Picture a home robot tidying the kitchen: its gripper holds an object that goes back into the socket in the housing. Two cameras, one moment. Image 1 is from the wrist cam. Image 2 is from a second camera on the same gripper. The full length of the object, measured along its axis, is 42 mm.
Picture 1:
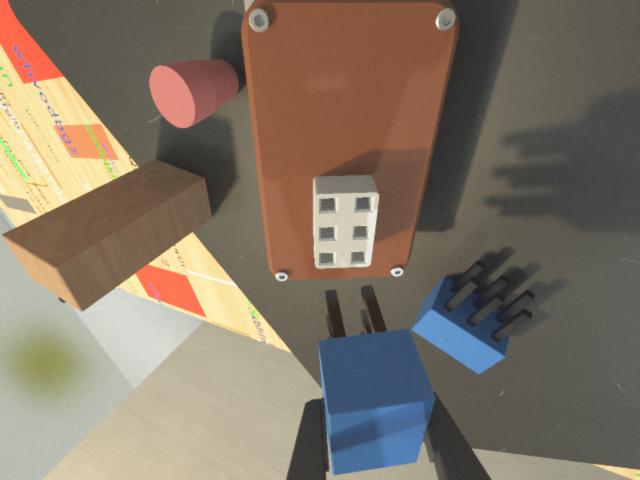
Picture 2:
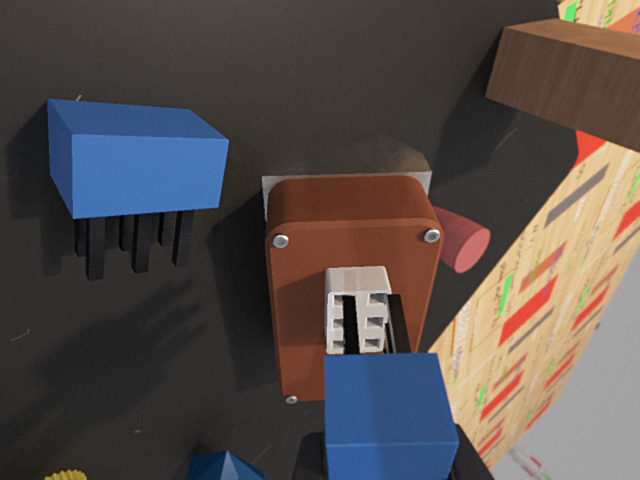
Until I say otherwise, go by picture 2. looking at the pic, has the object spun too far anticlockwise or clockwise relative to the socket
anticlockwise

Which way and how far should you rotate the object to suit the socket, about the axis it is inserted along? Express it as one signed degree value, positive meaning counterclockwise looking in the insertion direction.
-3°

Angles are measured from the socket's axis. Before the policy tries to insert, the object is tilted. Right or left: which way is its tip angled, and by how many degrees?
Right, 4 degrees

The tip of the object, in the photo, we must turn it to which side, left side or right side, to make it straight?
left

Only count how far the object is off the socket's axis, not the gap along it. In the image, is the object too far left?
No

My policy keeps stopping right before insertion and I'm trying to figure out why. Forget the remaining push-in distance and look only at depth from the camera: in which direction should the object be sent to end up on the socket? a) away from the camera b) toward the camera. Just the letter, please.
a

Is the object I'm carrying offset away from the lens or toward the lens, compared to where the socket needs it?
It's offset toward the lens.
